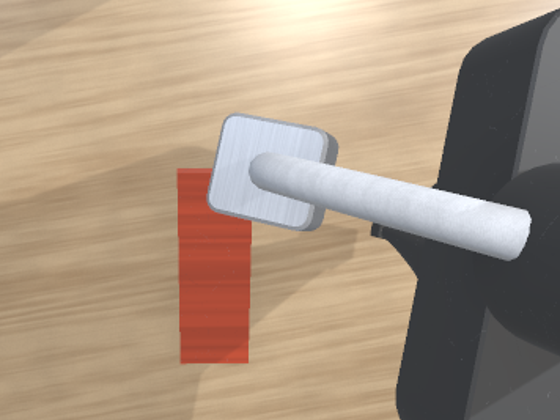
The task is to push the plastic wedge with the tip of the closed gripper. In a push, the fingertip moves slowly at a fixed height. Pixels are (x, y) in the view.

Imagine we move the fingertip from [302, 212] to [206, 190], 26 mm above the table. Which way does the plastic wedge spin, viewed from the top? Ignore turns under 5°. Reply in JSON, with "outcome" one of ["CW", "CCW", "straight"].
{"outcome": "CCW"}
